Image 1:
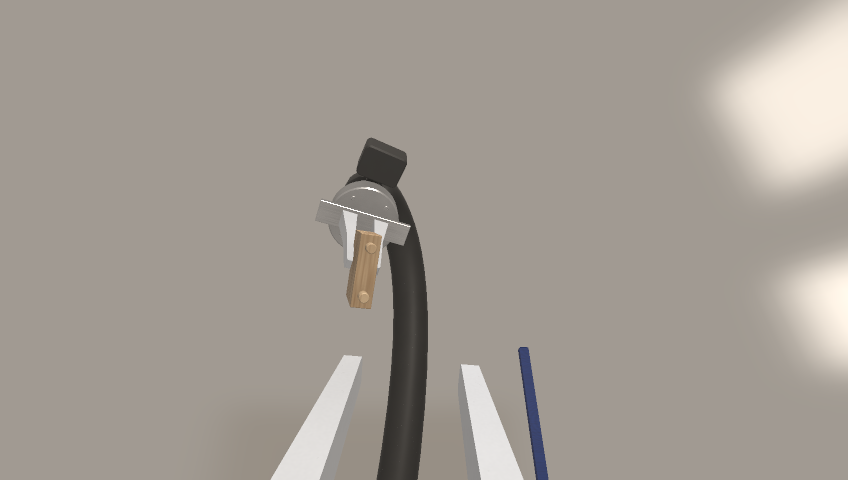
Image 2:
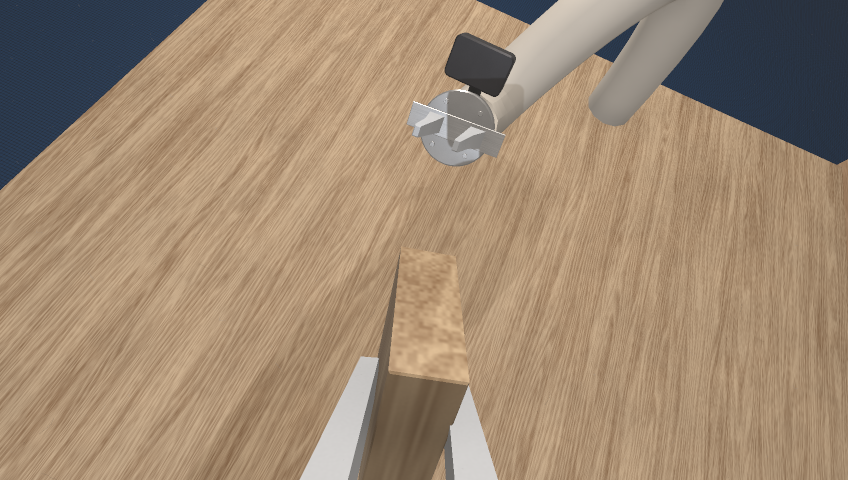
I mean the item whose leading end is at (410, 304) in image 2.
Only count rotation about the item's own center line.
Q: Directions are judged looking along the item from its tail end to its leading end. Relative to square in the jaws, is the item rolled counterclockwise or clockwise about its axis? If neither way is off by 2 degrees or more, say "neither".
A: Clockwise
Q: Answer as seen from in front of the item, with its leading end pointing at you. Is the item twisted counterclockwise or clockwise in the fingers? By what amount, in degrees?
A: Counterclockwise, 8 degrees
